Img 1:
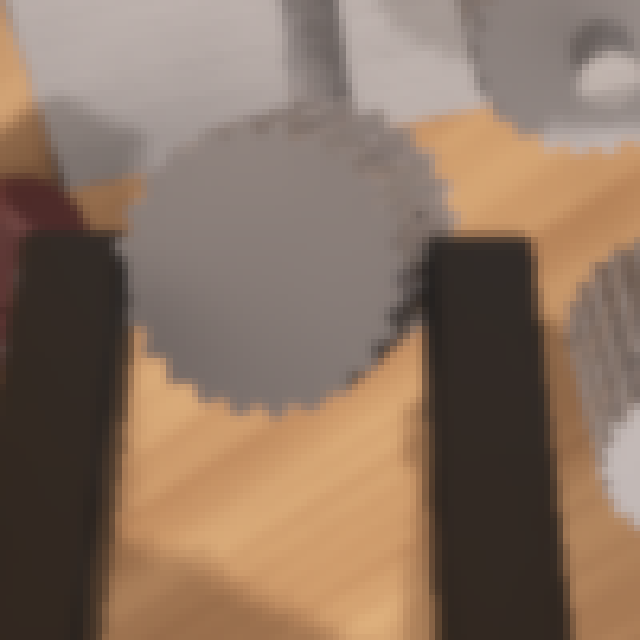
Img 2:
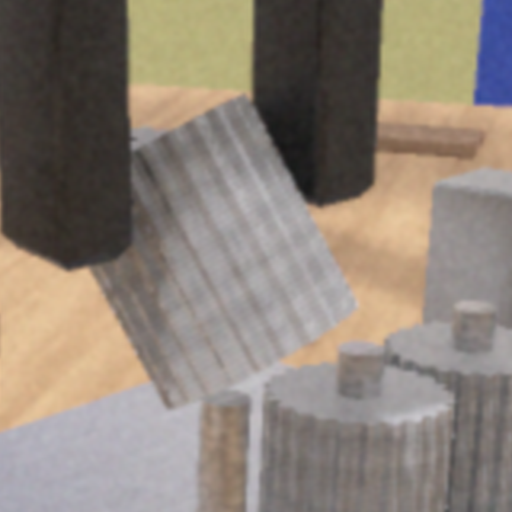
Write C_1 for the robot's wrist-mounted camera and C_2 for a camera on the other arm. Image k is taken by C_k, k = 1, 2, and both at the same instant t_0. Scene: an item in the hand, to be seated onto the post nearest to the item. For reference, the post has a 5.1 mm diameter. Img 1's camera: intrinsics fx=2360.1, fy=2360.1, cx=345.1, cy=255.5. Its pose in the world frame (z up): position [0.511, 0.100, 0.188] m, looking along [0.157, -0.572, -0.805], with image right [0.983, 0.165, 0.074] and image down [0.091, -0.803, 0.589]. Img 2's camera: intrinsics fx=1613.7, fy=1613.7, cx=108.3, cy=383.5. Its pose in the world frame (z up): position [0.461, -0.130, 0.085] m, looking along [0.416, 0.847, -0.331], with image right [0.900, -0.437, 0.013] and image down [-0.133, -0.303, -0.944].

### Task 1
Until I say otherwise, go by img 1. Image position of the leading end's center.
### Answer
[330, 230]
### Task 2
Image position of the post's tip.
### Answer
[325, 136]
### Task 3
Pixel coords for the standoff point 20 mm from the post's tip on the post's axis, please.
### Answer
[343, 286]
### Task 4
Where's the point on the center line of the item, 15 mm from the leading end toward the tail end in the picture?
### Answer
[284, 256]
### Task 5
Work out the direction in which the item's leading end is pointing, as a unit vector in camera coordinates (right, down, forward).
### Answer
[0.22, -0.14, 0.97]
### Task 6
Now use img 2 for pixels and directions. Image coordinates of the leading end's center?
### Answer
[261, 356]
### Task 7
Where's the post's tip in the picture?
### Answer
[225, 397]
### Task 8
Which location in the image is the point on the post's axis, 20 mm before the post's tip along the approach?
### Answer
[233, 199]
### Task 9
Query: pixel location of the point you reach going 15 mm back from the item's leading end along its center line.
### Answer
[186, 218]
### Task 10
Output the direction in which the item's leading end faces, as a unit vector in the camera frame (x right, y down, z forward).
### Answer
[0.48, 0.87, 0.08]
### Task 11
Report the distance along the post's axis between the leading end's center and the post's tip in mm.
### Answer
6 mm
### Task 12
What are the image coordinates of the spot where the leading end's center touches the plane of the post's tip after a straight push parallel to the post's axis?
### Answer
[258, 412]
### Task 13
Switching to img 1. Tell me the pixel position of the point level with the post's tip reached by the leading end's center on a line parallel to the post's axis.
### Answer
[325, 188]
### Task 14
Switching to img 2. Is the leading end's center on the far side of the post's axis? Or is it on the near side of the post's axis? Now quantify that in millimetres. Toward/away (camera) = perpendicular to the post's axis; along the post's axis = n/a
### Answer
4 mm to the near side
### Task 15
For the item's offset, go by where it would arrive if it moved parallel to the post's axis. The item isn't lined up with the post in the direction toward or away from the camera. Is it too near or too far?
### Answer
Too near
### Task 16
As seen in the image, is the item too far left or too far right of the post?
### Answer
Too far right
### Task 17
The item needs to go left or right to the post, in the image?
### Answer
Left
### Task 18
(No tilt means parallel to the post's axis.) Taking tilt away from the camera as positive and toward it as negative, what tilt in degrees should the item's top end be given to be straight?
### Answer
-11°
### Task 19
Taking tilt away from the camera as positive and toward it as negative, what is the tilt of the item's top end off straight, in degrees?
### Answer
+11°
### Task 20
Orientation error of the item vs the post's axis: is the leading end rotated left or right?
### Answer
Right
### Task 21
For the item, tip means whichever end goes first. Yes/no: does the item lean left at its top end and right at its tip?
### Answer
yes
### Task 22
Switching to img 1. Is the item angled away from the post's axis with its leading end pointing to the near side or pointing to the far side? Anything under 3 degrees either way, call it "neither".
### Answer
Far side
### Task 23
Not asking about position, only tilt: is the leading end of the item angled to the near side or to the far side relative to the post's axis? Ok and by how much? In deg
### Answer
30 degrees to the far side
